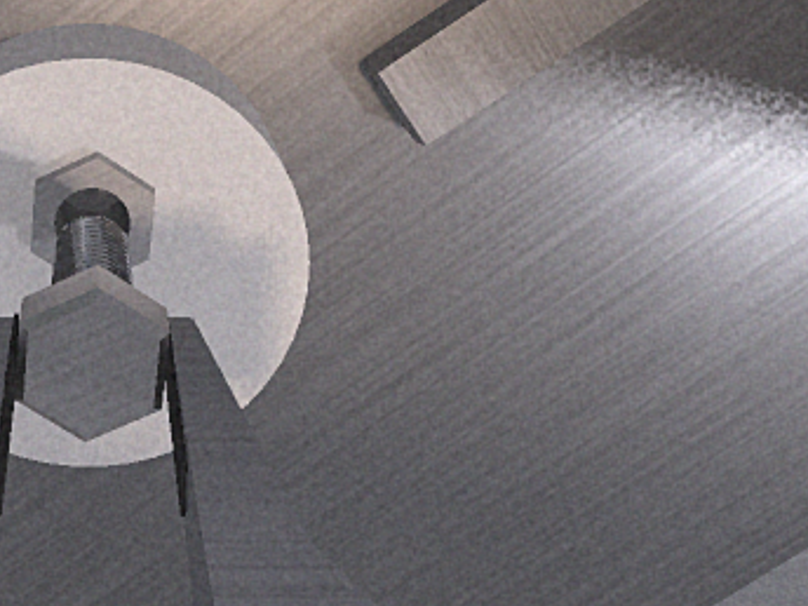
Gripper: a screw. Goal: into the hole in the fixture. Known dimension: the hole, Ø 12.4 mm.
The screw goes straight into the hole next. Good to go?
Yes. It's lined up and straight, so slide it straight in.
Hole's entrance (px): (92, 223)
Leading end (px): (92, 250)
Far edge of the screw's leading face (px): (92, 284)
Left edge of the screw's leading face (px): (55, 250)
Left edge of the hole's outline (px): (54, 223)
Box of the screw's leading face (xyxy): [55, 215, 129, 284]
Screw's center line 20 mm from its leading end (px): (92, 302)
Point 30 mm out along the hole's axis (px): (92, 298)
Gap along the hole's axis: 11.9 mm
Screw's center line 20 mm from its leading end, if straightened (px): (92, 303)
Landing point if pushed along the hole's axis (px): (92, 222)
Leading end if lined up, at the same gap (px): (92, 251)
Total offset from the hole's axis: 0.2 mm
